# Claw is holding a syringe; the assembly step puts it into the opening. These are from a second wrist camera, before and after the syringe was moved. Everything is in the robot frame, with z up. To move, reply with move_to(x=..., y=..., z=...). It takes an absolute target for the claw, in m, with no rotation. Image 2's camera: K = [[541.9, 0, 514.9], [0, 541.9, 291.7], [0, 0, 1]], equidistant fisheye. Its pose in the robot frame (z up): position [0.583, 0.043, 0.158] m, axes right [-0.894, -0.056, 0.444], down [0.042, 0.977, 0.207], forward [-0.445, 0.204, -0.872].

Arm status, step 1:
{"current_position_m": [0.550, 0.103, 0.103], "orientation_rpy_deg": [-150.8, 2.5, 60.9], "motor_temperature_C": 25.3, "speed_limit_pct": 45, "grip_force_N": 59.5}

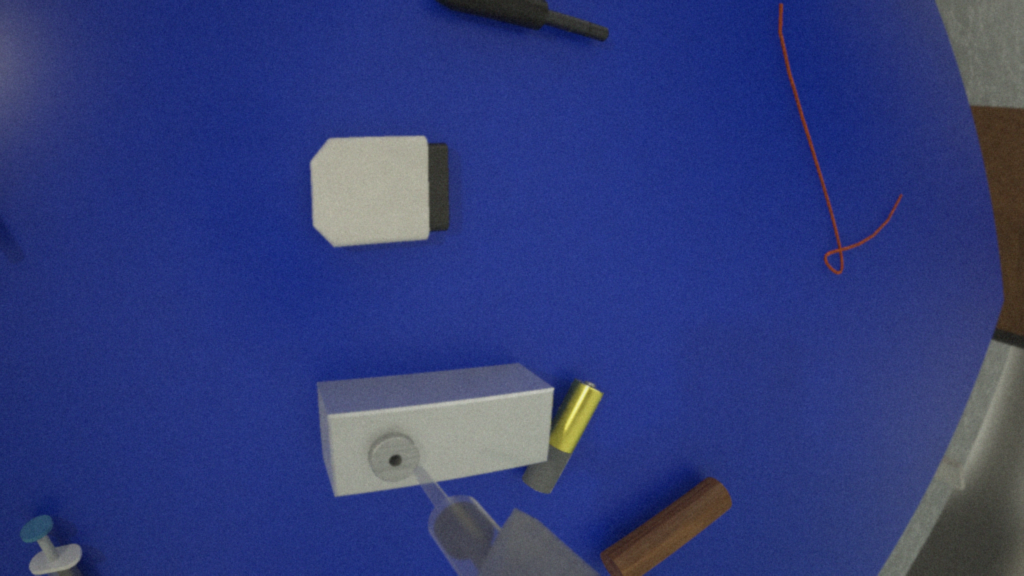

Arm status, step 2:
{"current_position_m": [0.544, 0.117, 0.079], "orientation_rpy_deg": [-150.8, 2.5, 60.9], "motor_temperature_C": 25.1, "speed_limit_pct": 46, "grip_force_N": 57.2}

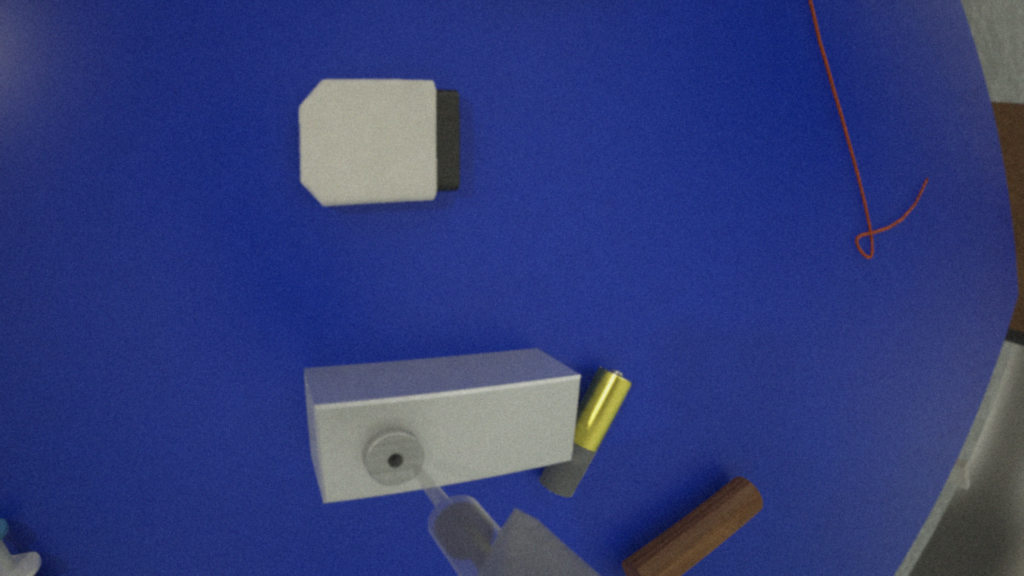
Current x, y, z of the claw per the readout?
[0.544, 0.117, 0.079]
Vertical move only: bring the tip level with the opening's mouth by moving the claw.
move_to(x=0.544, y=0.117, z=0.074)
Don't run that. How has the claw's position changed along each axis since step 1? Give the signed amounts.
[-0.006, 0.014, -0.024]
